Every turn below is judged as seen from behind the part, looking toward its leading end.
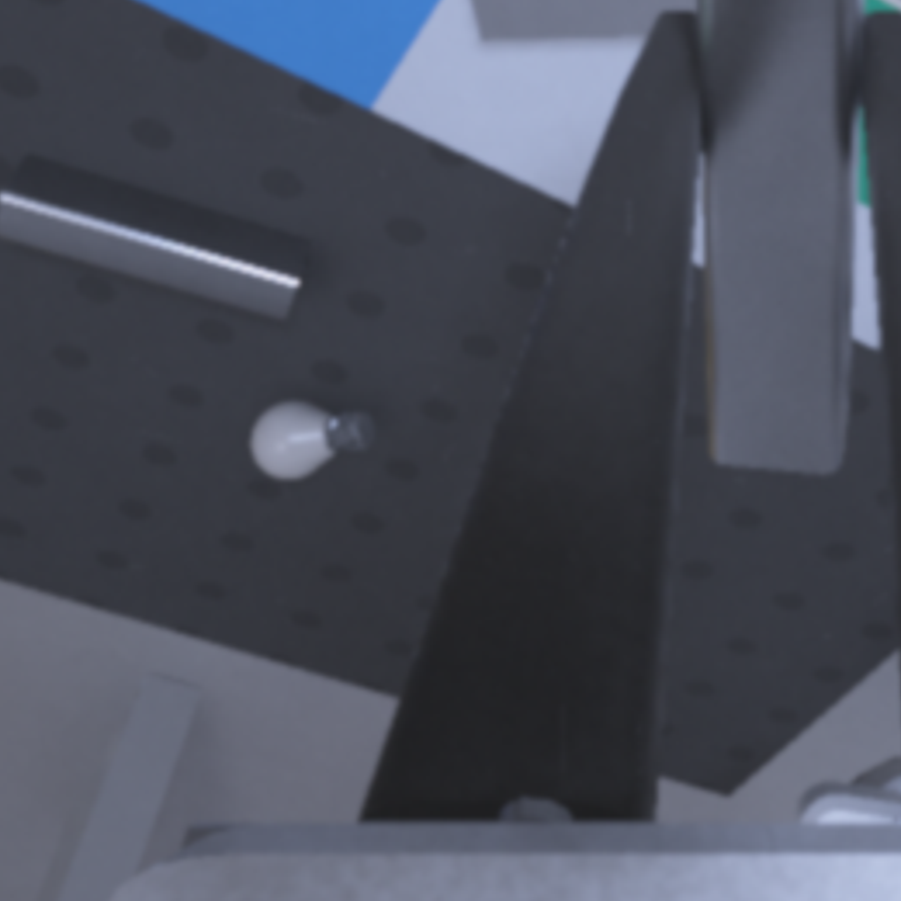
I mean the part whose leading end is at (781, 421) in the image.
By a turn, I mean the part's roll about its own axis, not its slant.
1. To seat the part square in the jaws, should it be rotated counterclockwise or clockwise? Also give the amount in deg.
Counterclockwise, 7 deg
